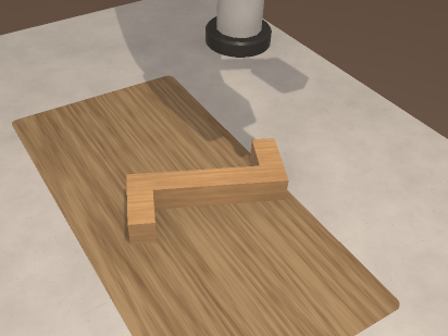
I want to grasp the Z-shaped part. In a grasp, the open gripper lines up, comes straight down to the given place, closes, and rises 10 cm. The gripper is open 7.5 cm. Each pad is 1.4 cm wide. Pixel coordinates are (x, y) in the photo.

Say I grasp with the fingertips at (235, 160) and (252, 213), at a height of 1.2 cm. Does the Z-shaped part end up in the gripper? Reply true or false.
true
